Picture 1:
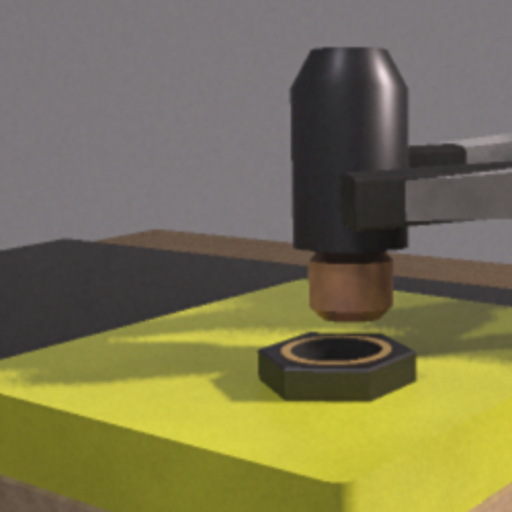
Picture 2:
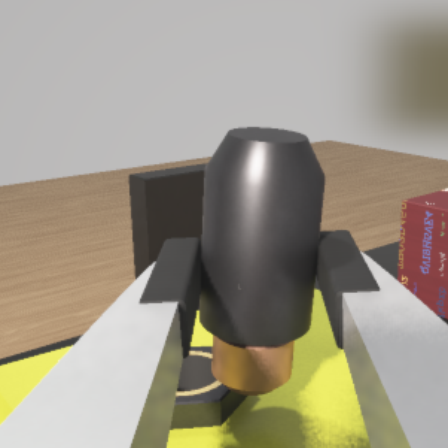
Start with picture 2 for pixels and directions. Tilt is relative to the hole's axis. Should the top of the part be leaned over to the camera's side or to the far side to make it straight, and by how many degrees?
To the far side, 2 degrees.
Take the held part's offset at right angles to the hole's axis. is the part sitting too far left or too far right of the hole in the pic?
too far right
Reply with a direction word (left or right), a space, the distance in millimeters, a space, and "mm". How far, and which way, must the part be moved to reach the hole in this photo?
left 14.1 mm
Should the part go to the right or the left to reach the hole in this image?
The left
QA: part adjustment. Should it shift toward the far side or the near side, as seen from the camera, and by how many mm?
Far side, 8.4 mm
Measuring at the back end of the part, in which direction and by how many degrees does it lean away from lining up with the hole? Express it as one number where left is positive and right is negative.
-4°
